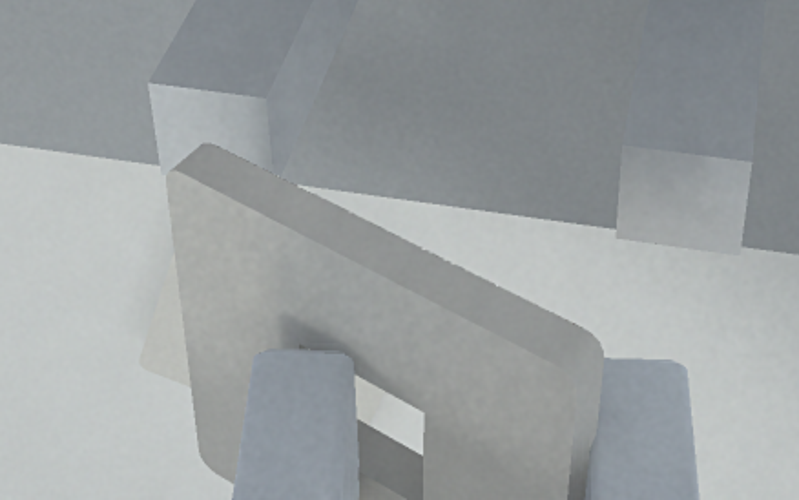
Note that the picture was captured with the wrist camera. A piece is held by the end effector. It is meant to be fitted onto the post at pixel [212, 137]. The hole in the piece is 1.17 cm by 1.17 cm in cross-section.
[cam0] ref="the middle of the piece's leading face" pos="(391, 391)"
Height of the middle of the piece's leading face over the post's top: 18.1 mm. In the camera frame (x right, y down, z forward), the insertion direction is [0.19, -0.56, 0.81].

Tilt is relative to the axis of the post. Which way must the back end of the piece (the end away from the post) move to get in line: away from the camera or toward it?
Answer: Toward it
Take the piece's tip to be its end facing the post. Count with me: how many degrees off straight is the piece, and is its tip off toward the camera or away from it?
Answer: 8 degrees, toward the camera.
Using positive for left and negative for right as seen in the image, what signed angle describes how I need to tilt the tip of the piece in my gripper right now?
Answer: 20°
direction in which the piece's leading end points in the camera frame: [0.54, -0.48, 0.69]
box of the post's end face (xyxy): [147, 82, 274, 190]
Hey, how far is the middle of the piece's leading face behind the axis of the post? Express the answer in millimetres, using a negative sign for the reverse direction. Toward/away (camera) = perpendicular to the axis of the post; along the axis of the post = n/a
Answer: 0.6
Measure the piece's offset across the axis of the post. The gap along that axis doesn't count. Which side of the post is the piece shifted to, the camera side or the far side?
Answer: The far side, 0.6 mm.
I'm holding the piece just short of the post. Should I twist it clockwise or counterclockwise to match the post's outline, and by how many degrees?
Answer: Counterclockwise, 2 degrees.
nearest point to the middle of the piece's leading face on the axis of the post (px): (137, 286)
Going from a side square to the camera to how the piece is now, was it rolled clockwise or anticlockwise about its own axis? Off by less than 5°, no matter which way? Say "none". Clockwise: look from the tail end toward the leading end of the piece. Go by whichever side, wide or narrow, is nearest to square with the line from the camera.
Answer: anticlockwise
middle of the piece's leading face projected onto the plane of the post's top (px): (440, 233)
